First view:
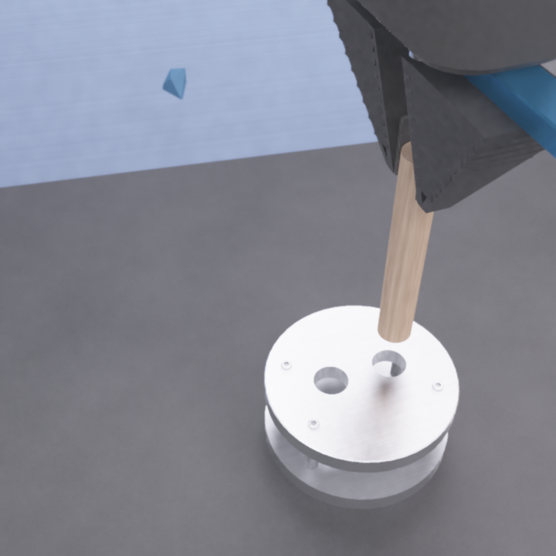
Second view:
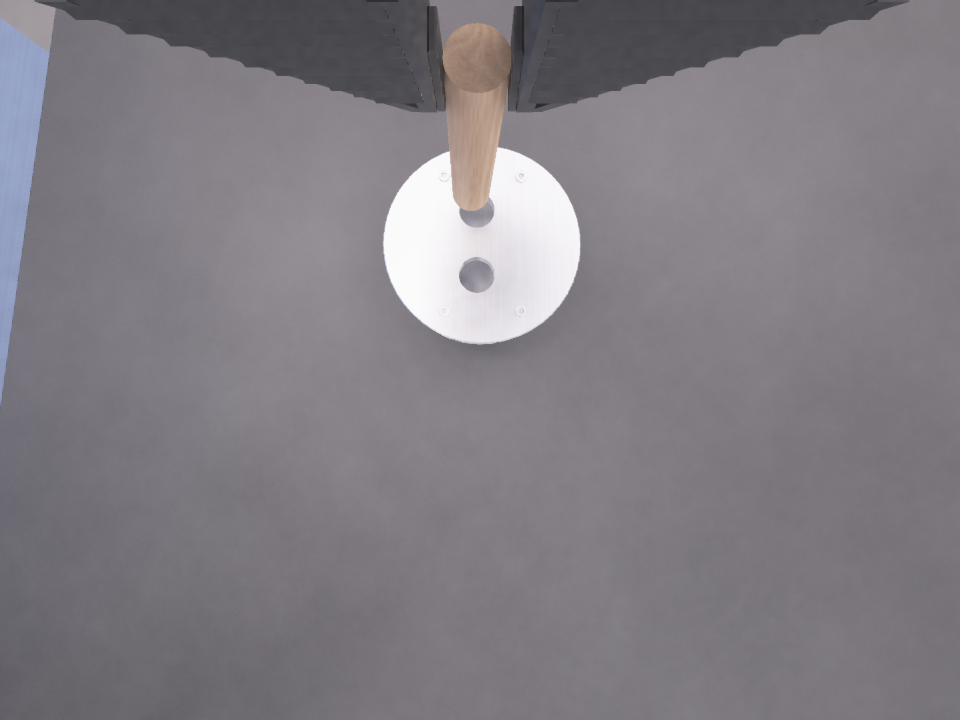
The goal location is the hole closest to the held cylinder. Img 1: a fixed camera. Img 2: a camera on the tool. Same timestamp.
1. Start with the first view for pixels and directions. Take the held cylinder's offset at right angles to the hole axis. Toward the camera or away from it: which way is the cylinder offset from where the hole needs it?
Away
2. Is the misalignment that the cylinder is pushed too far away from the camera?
Yes
